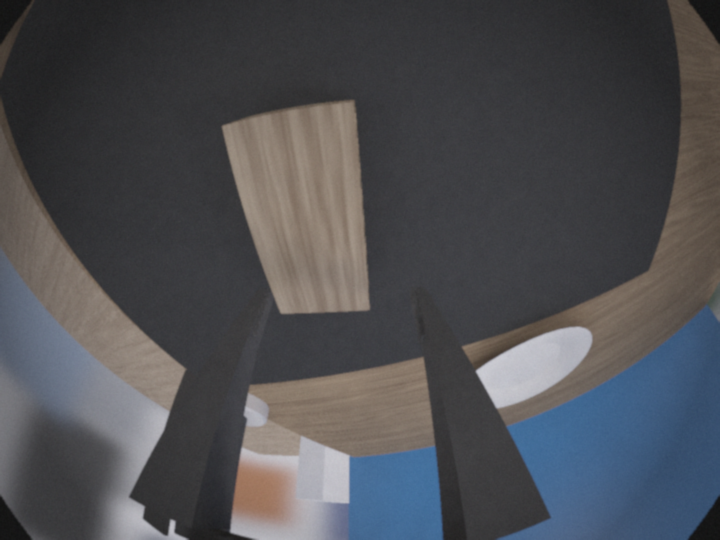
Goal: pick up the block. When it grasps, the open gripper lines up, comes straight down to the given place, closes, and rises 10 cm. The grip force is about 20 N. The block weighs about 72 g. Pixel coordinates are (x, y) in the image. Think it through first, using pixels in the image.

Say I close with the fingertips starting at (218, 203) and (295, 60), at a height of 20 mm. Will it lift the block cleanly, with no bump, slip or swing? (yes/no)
Way in: clear.
The fingers overlap it by 8 mm from their tips.
They meet a corner or a slope.
That's too steep for friction to hold.
Answer: no
